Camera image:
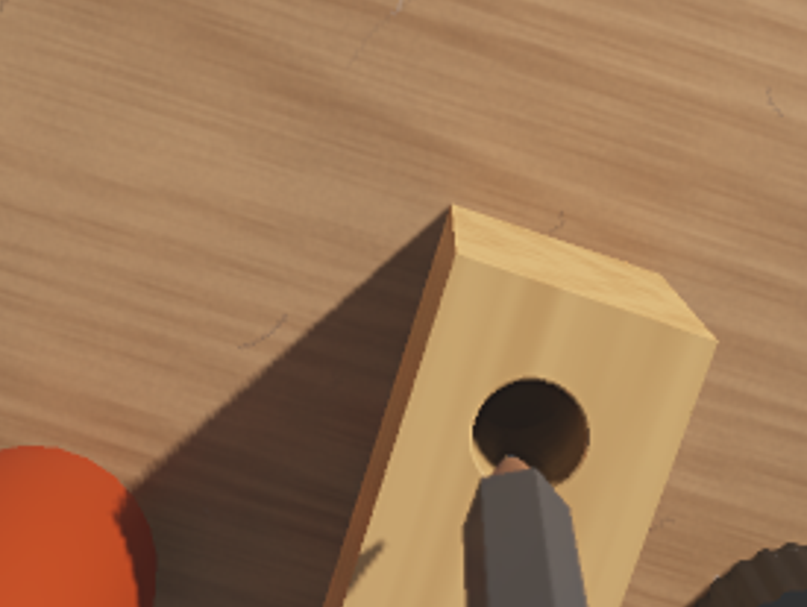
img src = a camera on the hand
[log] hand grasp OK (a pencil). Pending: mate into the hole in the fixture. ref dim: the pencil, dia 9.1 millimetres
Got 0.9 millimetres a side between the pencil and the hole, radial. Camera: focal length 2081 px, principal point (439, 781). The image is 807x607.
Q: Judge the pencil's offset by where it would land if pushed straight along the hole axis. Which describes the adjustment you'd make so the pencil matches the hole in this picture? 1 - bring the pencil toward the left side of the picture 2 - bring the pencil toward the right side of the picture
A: 2
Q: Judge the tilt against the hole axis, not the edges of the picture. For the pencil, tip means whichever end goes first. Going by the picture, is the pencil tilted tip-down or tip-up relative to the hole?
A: tip-up
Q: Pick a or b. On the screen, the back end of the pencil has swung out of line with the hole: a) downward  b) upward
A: a
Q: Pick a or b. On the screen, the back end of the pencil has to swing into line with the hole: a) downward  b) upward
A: b
